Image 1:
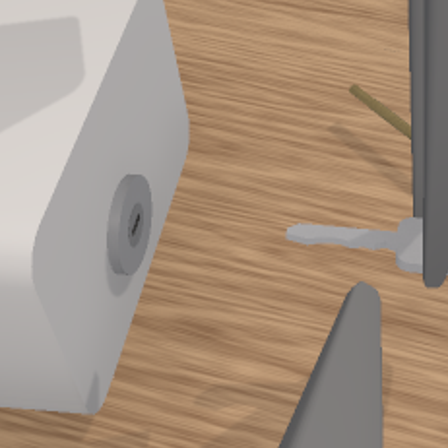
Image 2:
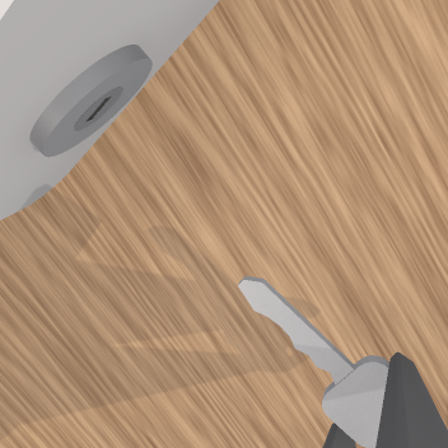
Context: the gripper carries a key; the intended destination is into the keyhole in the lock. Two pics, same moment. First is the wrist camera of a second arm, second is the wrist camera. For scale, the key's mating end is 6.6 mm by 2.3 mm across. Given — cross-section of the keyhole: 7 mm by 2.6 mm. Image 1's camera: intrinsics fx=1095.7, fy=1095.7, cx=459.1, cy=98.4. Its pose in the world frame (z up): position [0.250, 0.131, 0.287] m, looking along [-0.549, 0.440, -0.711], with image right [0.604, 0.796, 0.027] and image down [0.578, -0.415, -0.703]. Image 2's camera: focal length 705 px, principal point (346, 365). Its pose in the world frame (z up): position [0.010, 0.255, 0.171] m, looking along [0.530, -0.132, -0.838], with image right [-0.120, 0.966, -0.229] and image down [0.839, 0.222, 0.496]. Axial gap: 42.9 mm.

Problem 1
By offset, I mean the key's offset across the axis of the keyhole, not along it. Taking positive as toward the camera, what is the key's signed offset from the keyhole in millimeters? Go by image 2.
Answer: +2 mm
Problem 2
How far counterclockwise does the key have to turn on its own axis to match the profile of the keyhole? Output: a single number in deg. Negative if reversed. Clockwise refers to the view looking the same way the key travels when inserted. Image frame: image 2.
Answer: 9
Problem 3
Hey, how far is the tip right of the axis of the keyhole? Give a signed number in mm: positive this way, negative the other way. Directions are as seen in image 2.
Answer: -2
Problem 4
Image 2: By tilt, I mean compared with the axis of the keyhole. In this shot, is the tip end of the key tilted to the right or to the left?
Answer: It's tilted to the left.
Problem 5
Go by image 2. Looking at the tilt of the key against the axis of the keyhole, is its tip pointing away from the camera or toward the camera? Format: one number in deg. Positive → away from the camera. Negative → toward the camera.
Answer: -2
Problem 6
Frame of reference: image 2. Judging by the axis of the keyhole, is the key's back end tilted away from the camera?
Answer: Yes
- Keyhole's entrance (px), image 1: (135, 224)
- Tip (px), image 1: (286, 233)
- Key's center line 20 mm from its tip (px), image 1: (358, 239)
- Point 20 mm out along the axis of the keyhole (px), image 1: (206, 230)
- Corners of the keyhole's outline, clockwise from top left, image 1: (138, 212), (140, 218), (133, 237), (131, 231)
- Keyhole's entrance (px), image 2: (98, 108)
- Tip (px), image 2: (241, 280)
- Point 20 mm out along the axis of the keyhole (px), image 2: (171, 189)
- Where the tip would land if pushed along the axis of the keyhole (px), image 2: (90, 113)
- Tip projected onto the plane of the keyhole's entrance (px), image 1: (133, 222)
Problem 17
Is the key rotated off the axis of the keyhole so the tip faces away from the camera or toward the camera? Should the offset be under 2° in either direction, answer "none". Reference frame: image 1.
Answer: Toward
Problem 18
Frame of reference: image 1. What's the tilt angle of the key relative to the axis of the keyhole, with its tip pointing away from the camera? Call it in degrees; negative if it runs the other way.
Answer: -5
